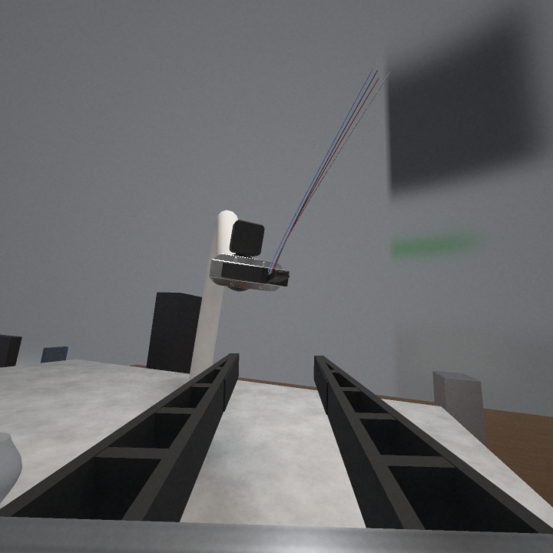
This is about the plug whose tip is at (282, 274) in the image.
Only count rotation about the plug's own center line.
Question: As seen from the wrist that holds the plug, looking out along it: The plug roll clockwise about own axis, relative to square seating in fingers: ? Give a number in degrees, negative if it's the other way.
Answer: 5
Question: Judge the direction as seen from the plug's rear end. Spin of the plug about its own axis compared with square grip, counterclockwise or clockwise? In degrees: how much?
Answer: Clockwise, 5°
